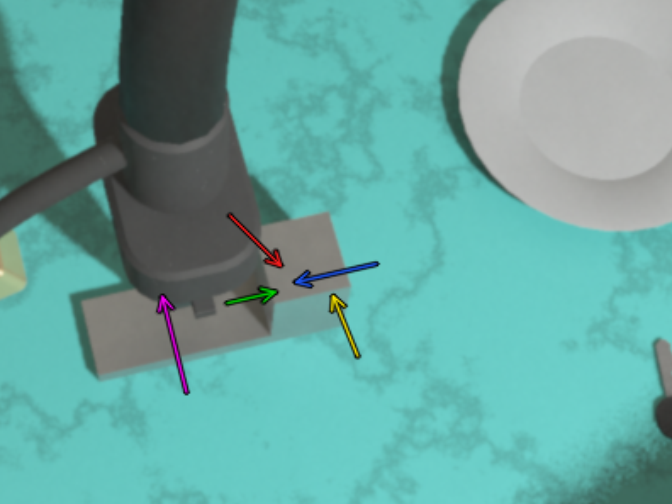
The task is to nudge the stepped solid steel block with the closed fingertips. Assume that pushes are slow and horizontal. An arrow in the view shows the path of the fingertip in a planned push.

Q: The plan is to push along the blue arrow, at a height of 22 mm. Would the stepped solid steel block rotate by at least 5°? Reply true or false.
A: false
